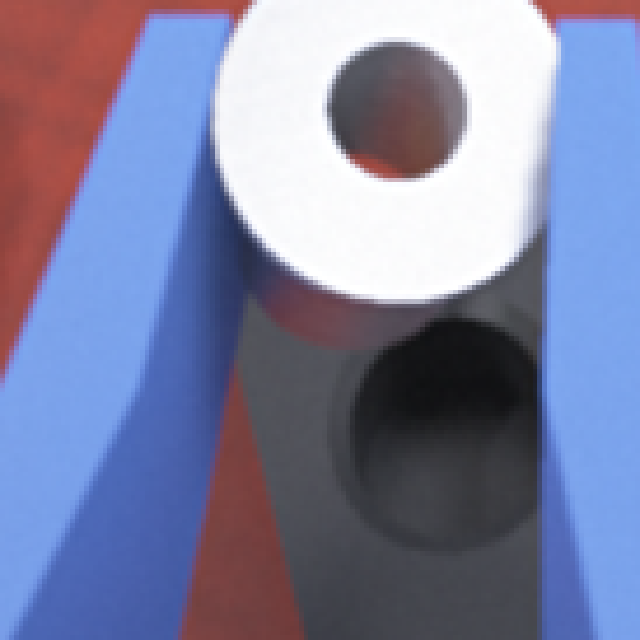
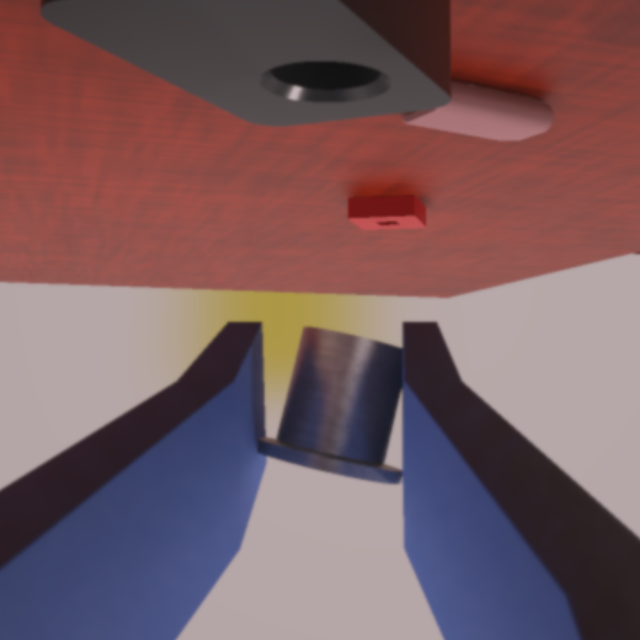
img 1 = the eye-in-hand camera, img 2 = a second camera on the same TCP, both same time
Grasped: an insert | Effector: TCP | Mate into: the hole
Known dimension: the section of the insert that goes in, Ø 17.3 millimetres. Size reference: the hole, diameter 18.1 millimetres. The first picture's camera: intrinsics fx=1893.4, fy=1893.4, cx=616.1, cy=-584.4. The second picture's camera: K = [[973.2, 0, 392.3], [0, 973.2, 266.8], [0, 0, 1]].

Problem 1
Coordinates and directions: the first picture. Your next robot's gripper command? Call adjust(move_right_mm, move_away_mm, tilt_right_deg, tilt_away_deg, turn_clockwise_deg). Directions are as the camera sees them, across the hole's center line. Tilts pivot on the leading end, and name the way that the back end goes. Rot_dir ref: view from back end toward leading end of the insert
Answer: adjust(5.0, -1.6, -12, 4, 0)
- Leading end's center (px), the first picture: (353, 223)
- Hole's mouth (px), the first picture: (450, 415)
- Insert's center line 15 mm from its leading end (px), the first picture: (385, 141)
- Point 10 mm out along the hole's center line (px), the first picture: (445, 377)
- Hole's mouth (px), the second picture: (325, 83)
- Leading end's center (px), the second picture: (356, 339)
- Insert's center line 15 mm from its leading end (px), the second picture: (334, 433)
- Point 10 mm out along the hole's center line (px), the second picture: (325, 142)
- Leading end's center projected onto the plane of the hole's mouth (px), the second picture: (358, 83)
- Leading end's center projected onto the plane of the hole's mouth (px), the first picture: (390, 410)
